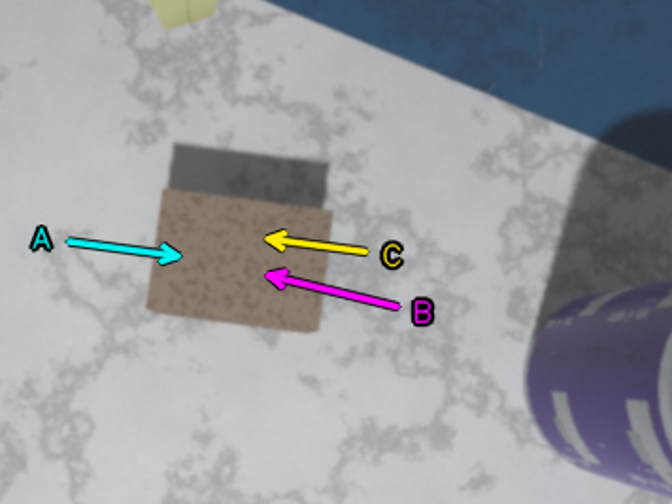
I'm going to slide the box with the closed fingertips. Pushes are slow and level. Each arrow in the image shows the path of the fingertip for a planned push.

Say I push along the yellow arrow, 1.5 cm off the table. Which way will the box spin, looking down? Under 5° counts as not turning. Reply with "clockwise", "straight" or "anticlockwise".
anticlockwise
